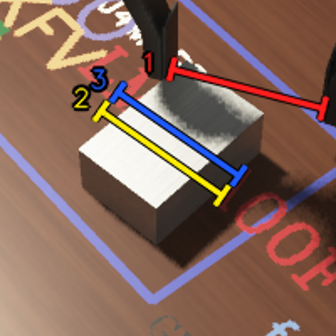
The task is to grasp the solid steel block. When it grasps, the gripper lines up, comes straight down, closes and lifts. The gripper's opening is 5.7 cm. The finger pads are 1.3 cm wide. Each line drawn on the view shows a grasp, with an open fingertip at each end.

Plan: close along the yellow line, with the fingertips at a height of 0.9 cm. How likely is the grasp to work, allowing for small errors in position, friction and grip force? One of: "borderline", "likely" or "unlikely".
likely
